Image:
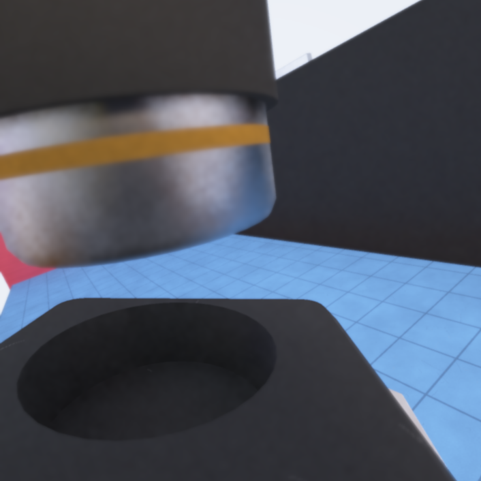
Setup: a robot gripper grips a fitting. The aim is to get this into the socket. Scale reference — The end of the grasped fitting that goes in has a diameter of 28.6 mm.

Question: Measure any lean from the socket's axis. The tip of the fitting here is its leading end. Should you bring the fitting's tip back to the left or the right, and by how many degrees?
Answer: The left, 10°
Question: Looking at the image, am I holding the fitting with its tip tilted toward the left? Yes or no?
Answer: No
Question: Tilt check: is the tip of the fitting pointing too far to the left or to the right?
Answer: right
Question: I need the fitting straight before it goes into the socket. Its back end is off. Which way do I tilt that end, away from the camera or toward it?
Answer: Away from the camera.
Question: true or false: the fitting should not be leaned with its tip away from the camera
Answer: true
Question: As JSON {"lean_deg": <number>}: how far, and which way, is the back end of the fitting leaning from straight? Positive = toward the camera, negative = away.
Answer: {"lean_deg": 3}
